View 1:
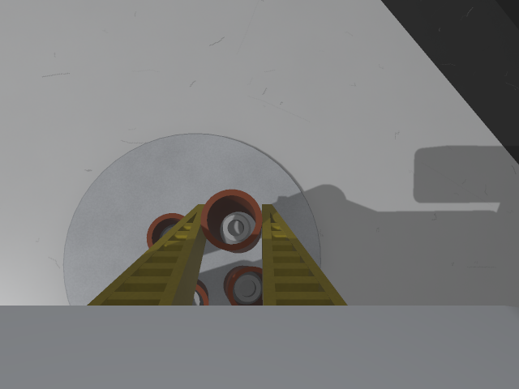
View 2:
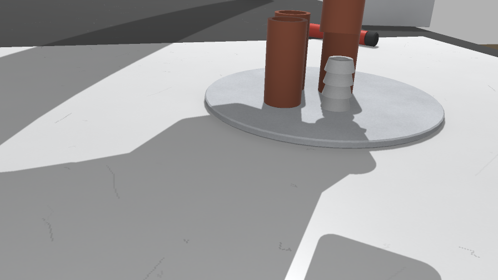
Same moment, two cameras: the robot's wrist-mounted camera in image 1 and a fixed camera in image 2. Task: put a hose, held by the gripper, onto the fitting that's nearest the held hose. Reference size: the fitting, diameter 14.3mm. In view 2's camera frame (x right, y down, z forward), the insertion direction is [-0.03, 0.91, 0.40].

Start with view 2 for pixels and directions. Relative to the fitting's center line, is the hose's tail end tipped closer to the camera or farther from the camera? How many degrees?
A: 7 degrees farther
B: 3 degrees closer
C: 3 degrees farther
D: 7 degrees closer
A

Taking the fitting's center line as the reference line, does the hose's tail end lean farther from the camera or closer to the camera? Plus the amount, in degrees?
farther, 7 degrees

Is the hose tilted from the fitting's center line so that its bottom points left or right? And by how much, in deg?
left, 1 degree
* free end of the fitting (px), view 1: (235, 227)
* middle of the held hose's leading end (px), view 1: (238, 230)
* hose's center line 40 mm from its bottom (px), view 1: (231, 219)
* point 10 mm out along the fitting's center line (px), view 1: (237, 225)
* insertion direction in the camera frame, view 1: [-0.13, 0.17, 0.98]
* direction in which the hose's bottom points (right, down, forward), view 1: [0.00, 0.17, 0.99]
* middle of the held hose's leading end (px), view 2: (339, 33)
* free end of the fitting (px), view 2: (340, 58)
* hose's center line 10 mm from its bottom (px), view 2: (342, 10)
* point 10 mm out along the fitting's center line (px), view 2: (343, 36)
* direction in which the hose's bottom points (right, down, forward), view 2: [-0.08, 0.95, 0.29]
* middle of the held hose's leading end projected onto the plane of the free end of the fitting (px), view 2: (336, 58)
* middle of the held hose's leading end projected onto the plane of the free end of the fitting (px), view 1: (236, 232)
